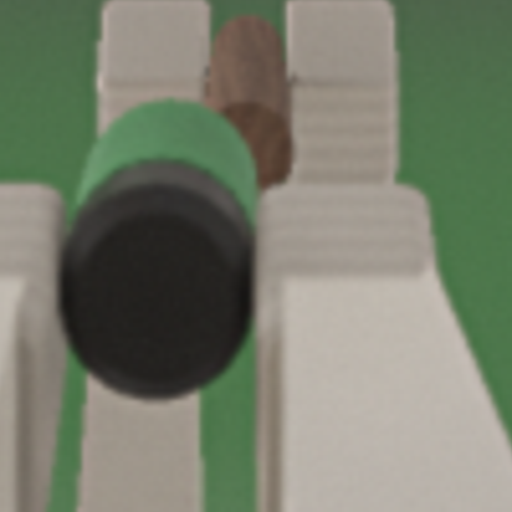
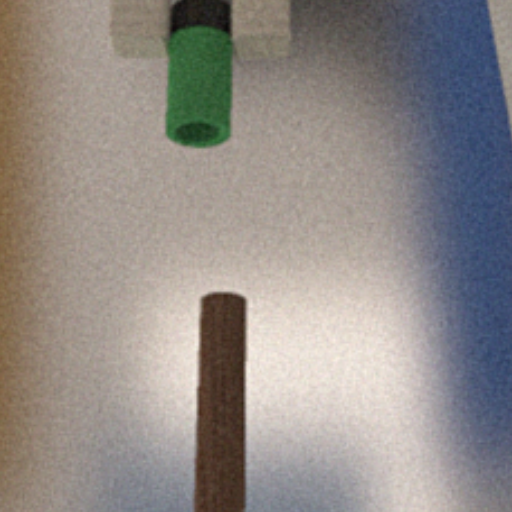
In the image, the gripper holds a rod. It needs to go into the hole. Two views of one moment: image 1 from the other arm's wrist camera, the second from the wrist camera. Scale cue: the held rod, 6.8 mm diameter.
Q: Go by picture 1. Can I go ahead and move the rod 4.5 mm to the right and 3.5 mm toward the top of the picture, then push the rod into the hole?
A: No. That move goes the wrong way. Swing the rod's tail end 3° toward the top of the picture, pivoting on its tip. Move the rod 4.5 mm to the left and 3.5 mm toward the top of the picture. Then guide it straight in.
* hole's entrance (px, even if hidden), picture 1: (170, 191)
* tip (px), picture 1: (246, 152)
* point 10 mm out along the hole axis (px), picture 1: (175, 155)
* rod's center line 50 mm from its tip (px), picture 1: (248, 68)
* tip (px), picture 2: (223, 300)
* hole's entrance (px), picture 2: (198, 133)
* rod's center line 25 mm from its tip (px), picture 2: (219, 482)
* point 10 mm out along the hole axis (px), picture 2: (196, 191)
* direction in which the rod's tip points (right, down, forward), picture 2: [0.01, -0.82, 0.57]
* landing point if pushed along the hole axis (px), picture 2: (226, 123)
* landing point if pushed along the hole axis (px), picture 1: (245, 253)
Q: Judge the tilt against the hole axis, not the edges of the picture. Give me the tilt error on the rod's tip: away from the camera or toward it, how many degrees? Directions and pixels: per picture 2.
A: Away from the camera, 3°
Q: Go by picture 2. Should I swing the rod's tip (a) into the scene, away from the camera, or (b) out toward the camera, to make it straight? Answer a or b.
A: b
